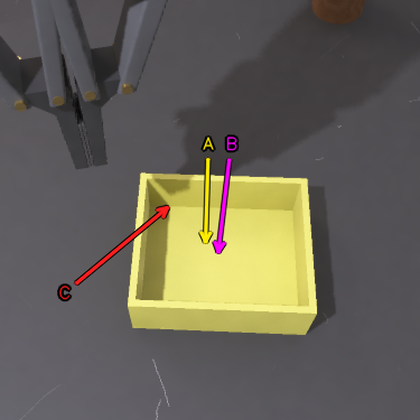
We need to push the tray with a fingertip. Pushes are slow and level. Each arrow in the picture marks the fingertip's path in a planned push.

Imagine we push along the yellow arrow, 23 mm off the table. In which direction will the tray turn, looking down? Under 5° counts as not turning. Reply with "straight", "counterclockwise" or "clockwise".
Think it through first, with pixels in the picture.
The push goes from [208, 159] to [205, 241].
In the picture, it goes mostly down.
The center of mass is at [220, 256]. Projected to the push's height, it's at [221, 246].
The push's line passes left of the center of mass.
Pushing down, left of the center of mass, turns it counterclockwise.
Answer: counterclockwise
